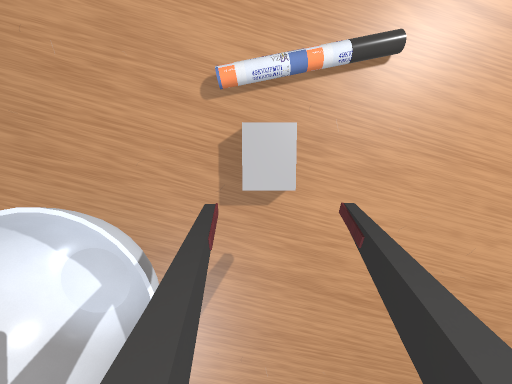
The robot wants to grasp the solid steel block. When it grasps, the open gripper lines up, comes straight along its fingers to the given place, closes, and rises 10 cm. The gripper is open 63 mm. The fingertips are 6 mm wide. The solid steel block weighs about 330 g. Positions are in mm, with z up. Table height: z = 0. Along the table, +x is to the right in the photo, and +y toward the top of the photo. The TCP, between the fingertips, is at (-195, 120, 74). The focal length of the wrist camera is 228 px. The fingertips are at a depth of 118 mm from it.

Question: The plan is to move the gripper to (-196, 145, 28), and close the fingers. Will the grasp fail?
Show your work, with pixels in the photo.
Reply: Open fingertips: (225, 160) and (314, 160)
Their height above the table: 28 mm
Way in: clear.
Between the pads: nothing. They close 6 mm short of it.
Answer: Yes.

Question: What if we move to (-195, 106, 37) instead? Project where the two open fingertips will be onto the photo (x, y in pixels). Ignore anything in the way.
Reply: (225, 218) and (318, 217)

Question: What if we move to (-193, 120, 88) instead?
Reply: (219, 214) and (358, 213)
